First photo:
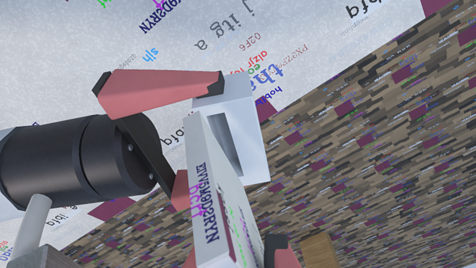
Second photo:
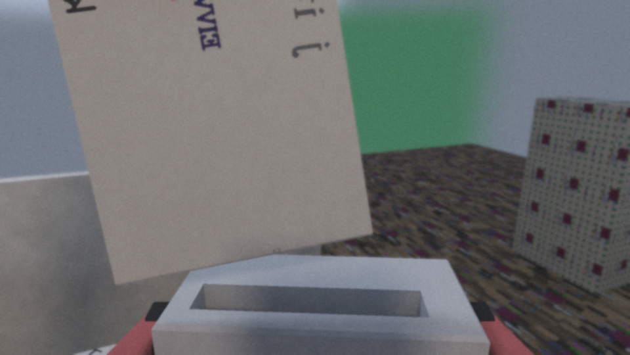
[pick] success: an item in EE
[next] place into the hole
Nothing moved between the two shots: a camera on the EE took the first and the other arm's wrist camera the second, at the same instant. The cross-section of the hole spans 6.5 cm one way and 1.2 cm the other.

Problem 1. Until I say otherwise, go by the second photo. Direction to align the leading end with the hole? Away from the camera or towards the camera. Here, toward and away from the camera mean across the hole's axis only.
away
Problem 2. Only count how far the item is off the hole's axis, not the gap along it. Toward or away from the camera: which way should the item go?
Away from the camera
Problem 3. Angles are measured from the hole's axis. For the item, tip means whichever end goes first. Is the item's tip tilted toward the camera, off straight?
Yes.
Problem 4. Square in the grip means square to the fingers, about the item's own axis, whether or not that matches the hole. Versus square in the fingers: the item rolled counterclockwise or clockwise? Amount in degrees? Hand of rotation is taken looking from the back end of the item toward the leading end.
counterclockwise, 24°
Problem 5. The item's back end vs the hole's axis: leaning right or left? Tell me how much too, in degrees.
left, 9°
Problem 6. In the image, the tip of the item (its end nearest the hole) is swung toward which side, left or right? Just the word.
right
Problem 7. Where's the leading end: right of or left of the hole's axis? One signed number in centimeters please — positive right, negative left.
-1.6
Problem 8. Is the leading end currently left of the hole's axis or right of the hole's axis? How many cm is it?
left, 1.6 cm
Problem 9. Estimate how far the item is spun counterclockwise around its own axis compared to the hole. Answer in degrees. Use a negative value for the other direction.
+10
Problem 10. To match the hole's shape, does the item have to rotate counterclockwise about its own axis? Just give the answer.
no
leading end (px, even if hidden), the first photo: (215, 153)
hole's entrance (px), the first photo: (227, 149)
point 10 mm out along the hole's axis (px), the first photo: (227, 159)
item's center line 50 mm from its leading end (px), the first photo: (228, 209)
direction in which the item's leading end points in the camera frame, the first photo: [-0.21, -0.47, 0.85]
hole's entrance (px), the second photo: (309, 299)
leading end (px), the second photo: (250, 253)
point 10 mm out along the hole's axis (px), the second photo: (309, 268)
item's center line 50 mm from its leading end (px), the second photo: (212, 59)
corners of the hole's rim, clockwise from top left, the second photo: (203, 283), (420, 290), (429, 317), (188, 309)
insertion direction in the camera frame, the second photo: [0.00, 0.95, 0.30]
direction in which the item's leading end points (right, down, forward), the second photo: [0.17, 0.98, 0.12]
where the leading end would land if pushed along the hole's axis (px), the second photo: (253, 308)
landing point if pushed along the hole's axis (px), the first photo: (214, 135)
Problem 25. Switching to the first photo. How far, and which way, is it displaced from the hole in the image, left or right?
8 mm left
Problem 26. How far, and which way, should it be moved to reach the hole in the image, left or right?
8 mm right
